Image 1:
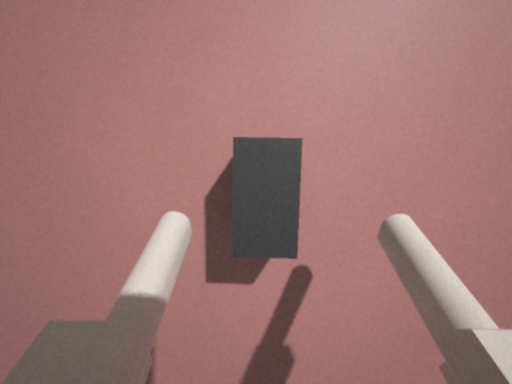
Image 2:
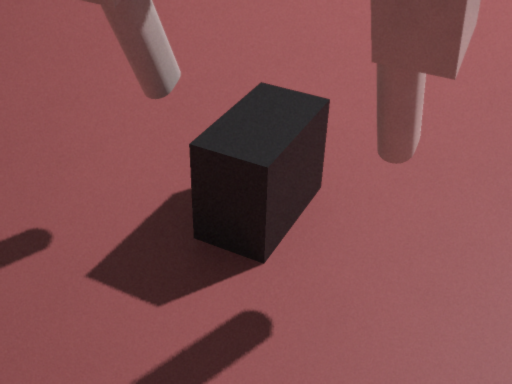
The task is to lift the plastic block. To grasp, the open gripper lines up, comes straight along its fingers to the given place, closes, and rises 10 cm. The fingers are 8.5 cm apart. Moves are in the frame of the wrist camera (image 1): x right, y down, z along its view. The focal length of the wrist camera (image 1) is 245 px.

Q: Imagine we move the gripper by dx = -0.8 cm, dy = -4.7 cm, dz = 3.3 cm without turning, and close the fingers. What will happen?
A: It's held firmly, and lifts cleanly.
